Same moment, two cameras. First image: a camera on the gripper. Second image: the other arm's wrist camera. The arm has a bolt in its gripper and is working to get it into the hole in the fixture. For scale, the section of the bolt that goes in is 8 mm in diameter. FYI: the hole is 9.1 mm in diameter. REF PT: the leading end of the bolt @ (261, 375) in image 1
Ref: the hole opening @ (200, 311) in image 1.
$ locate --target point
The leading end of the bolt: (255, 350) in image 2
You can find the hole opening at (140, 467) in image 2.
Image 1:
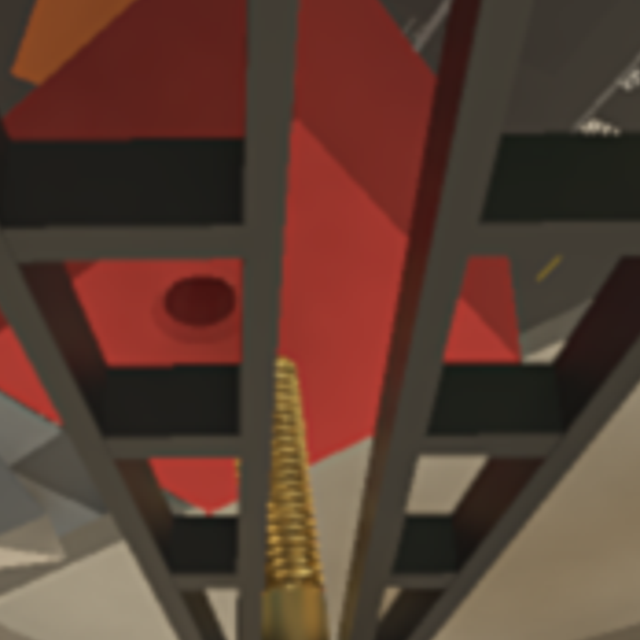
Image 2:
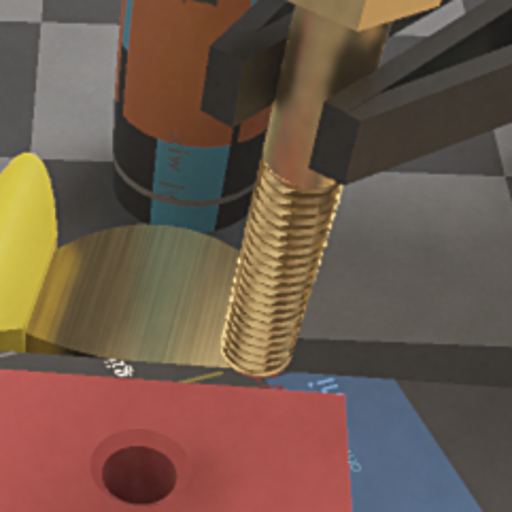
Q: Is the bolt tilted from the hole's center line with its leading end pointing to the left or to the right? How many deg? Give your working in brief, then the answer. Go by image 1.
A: Leading end at (261, 375)
20 mm back along its center line: (281, 542)
If it were straight, that would be at (269, 537)
The difference has a component of 12.0 px to the right
At about 9.56 px/mm, that's 12.0 / 9.56 = 1.3 mm
Its rear end leans asin(1.3 / 20) = 4° that way, so its leading end points to the left
Final answer: left, 4°
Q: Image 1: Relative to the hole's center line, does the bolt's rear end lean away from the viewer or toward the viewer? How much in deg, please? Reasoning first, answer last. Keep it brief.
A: If it were straight, the bolt would be seen about 53° from end-on
It's seen about 57° from end-on
Its rear end leans 57 - 53 = 4° away from the viewer, so its leading end points toward the viewer
Final answer: away, 4°
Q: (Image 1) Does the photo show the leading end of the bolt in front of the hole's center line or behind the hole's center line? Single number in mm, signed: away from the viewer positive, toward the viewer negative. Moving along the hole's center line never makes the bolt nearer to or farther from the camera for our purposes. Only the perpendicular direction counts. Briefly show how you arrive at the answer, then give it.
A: Image 1: leading end at (261, 375), hole at (200, 311)
Image 2: leading end at (255, 350), hole at (140, 467)
Let g be the gap along the axis, d the offset away from image 1's camera, and s the offset to the right in image 1
s ≈ 6.6 mm
In image 1 it looks 6.6 mm out along the axis: 0.76 g + 0.65 d - 0.02 s = 6.6
In image 2 it looks 14.0 mm out along the axis: 0.64 g - 0.63 d - 0.44 s = 14.0
Solving: g = 17.0 mm, d = -9.5 mm
Final answer: -9.5
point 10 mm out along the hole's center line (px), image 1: (203, 381)
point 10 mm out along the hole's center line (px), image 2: (147, 410)
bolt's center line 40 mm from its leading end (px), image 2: (340, 26)
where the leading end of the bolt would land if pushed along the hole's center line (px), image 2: (233, 451)
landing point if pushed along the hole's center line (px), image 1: (254, 249)
